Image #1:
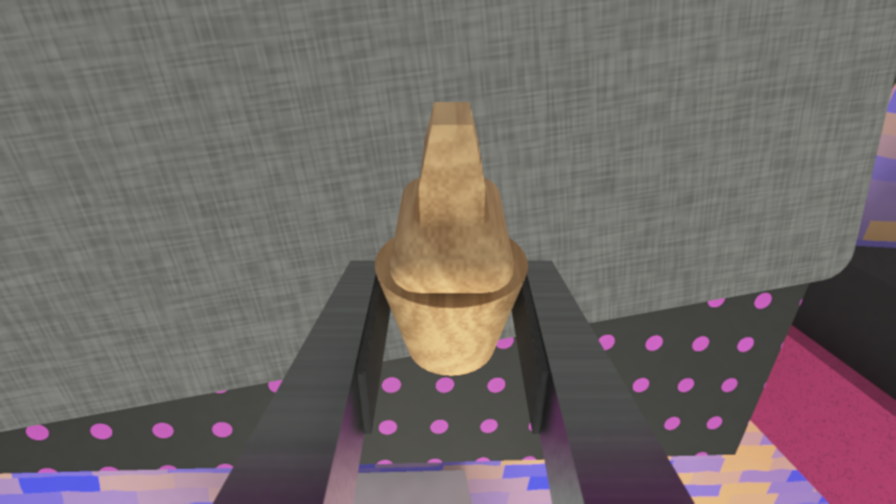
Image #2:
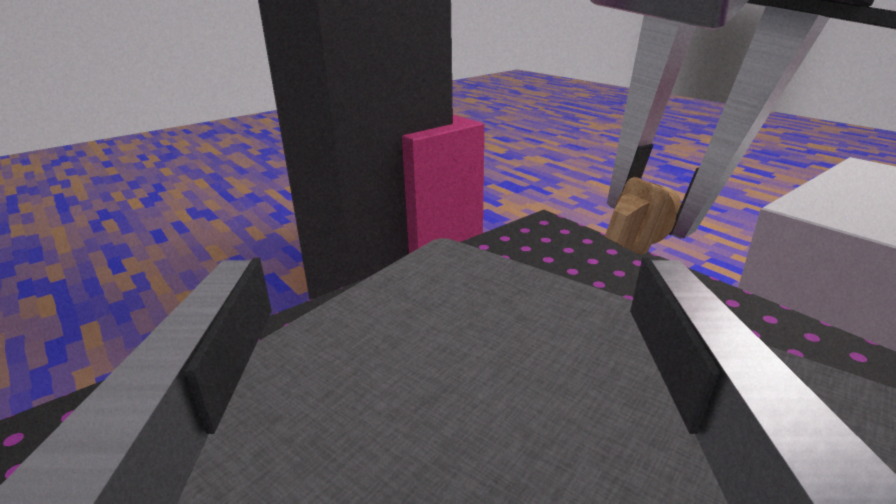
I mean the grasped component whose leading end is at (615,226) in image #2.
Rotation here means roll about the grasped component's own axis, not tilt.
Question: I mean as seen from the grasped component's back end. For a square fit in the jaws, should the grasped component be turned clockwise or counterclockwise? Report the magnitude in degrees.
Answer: 0°
